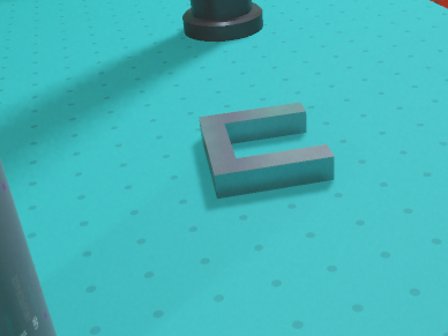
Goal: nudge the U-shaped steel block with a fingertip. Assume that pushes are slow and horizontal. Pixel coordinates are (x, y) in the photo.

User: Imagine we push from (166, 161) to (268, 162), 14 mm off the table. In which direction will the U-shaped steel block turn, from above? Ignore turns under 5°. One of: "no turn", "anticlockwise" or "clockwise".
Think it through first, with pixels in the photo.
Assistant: In the photo, it goes mostly right.
The center of mass is at (251, 148). Projected to the push's height, it's at (251, 141).
The push's line passes below the center of mass.
Pushing right, below the center of mass, turns it counterclockwise.
Answer: anticlockwise
